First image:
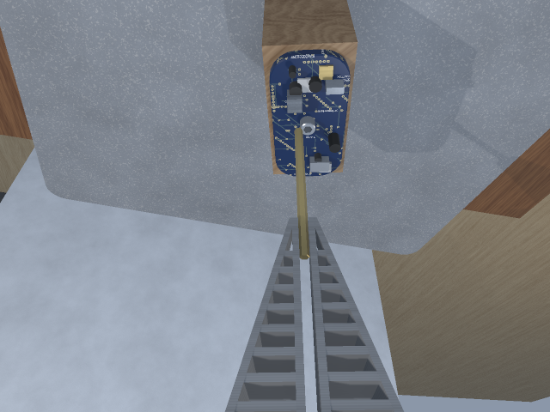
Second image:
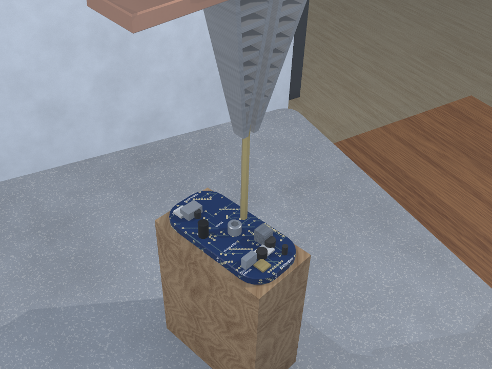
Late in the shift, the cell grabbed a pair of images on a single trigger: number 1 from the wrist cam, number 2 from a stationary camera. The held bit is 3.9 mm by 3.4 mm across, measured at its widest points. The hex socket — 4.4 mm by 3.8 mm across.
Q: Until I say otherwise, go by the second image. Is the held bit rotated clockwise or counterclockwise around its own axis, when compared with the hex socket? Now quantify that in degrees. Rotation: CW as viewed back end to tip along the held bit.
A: Unclear from this view: somewhere between 18 degrees clockwise and 14 degrees counterclockwise. I'd look again from closer, or from another side.
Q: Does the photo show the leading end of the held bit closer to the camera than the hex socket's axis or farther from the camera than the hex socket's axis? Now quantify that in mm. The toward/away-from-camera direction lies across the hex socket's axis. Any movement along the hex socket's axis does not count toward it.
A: 1.9 mm farther
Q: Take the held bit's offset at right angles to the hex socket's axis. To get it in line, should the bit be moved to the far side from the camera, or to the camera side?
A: To the camera side, 1.9 mm.
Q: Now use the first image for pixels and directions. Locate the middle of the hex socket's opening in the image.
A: x=307, y=129
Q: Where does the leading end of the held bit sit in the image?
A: x=298, y=130
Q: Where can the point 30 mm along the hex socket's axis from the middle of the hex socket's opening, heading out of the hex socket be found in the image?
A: x=311, y=175
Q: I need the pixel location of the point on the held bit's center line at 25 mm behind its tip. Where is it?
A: x=300, y=168
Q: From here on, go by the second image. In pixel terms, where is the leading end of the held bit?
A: x=243, y=217
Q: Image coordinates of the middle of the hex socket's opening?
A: x=234, y=223
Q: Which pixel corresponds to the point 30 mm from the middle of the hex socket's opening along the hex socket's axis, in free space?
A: x=235, y=179
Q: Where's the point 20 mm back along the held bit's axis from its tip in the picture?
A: x=244, y=188
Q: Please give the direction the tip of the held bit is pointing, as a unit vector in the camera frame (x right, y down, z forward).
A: [-0.03, 0.77, 0.64]
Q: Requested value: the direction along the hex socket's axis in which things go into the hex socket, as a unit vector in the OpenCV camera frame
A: [-0.03, 0.77, 0.64]
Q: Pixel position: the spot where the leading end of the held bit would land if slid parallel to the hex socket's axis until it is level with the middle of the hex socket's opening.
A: x=243, y=221
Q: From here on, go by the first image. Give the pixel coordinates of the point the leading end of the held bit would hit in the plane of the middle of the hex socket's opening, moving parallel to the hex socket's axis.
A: x=298, y=126
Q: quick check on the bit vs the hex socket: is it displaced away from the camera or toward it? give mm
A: toward the camera, 2.3 mm
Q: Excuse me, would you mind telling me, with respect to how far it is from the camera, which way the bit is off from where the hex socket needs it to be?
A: Too near the camera
